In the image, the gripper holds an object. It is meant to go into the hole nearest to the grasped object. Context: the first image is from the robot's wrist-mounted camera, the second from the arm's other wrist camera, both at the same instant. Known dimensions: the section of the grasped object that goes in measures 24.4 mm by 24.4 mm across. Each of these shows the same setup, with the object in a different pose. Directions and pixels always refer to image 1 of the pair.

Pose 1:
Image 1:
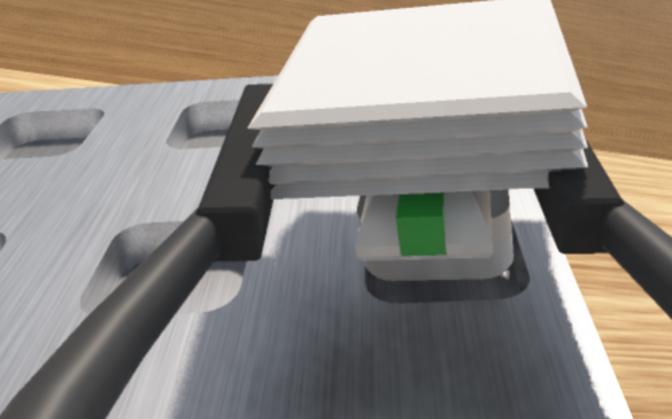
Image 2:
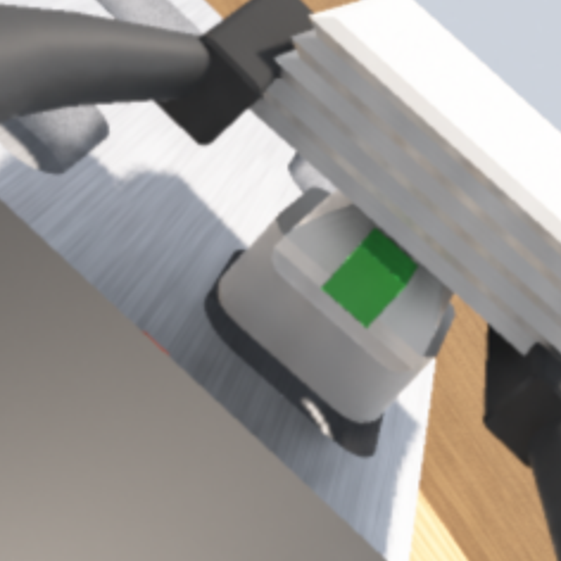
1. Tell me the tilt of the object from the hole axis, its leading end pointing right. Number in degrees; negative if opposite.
4
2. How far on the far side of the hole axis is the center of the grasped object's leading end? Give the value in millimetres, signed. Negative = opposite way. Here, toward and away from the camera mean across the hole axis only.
2.4
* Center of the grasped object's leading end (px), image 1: x=439, y=237
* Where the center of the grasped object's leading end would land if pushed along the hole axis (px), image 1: x=440, y=242
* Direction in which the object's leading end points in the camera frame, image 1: [0.14, 0.91, 0.39]

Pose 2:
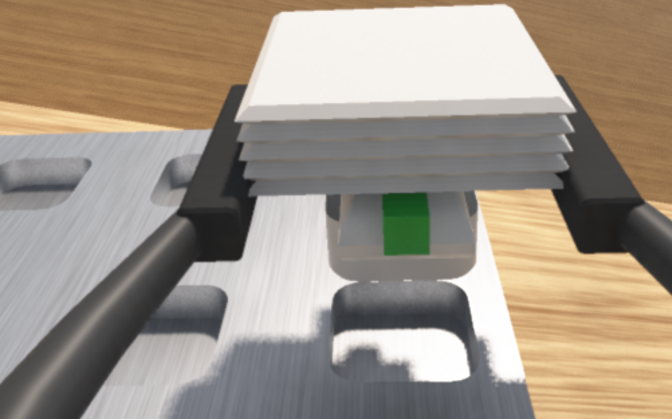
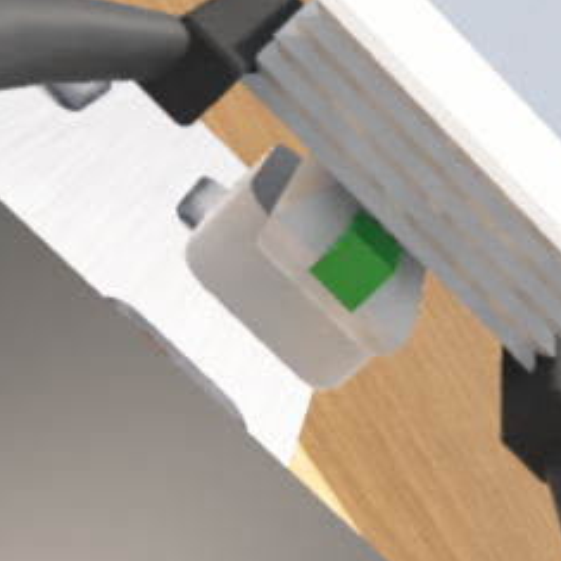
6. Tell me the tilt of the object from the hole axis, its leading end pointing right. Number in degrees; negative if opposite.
0
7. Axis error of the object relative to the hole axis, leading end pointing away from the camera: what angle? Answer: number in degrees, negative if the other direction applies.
0
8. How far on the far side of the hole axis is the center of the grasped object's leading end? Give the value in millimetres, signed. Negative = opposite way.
0.0
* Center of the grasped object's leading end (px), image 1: x=400, y=238
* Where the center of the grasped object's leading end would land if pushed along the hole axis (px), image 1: x=401, y=326
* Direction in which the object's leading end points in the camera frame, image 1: [0.04, 0.92, 0.40]

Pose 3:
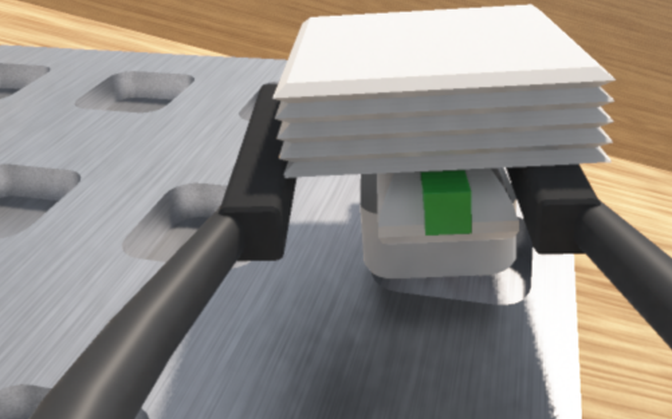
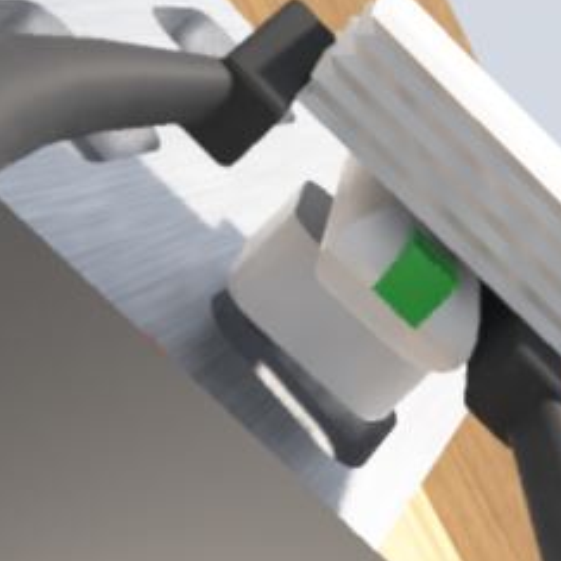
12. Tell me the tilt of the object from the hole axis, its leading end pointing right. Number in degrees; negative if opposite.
2
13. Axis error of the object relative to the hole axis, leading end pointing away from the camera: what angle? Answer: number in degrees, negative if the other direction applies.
-5
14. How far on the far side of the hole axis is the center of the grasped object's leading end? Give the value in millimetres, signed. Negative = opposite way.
-2.9
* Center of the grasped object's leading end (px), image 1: x=435, y=239
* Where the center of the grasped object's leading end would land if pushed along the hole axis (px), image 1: x=435, y=258
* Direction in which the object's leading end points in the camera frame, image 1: [0.06, 0.95, 0.30]

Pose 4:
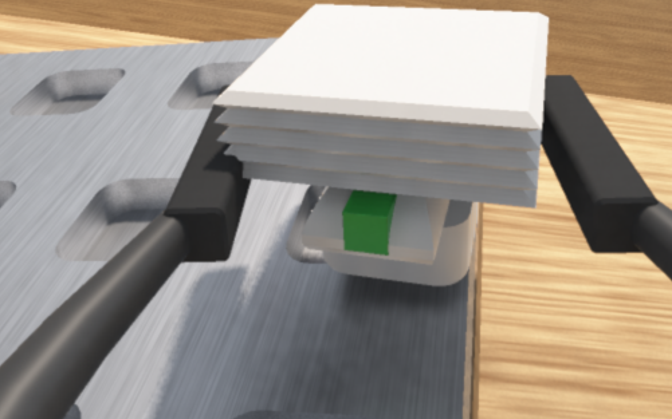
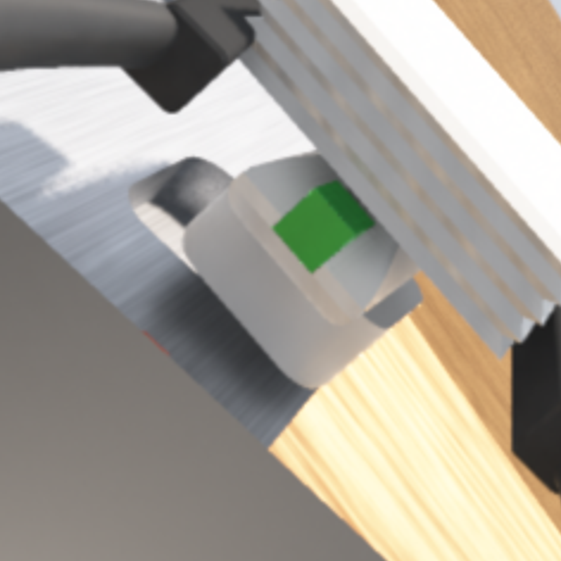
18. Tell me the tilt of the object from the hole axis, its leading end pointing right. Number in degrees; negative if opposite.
-6
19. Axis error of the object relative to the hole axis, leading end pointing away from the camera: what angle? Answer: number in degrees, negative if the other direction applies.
-4
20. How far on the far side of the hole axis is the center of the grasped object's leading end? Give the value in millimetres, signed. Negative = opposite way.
-10.7
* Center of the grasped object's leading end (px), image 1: x=403, y=238
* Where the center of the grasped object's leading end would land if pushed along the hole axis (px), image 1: x=404, y=247
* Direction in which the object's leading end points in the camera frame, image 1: [0.04, 0.92, 0.40]
